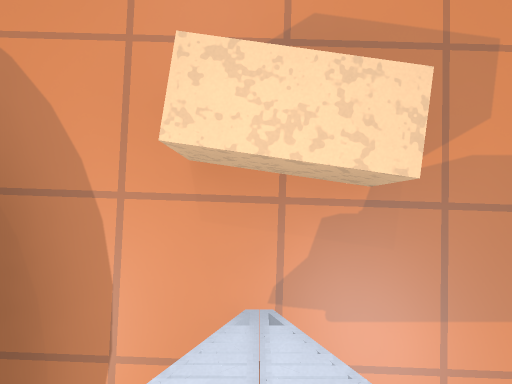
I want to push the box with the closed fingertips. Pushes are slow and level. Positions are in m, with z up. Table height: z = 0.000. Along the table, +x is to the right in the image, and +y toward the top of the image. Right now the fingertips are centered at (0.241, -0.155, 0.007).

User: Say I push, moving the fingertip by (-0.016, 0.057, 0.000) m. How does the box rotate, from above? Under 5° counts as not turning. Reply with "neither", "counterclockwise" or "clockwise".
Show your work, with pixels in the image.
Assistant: The push goes from (259, 315) to (209, 137).
In the image, it goes mostly up.
The center of mass is at (289, 121). Projected to the push's height, it's at (286, 129).
The push's line passes left of the center of mass.
Pushing up, left of the center of mass, turns it clockwise.
Answer: clockwise

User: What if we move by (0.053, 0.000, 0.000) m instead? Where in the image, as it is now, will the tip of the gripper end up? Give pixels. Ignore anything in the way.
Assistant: (428, 316)

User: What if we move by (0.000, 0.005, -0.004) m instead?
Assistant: (259, 297)

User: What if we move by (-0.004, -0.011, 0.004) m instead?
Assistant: (246, 355)
